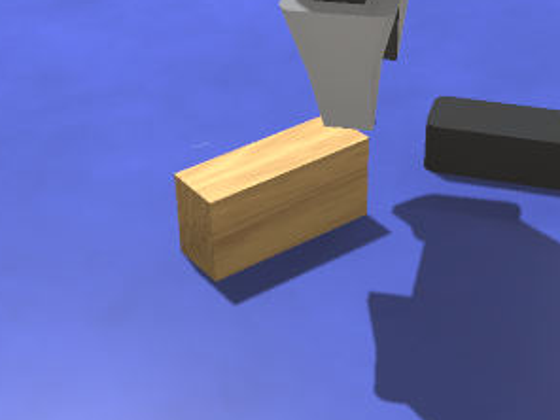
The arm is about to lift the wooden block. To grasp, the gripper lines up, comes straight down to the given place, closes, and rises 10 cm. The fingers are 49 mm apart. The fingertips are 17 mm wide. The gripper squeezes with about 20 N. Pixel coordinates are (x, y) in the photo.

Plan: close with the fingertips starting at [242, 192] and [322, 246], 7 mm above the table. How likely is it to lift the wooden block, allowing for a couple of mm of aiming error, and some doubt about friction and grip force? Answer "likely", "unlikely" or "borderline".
likely
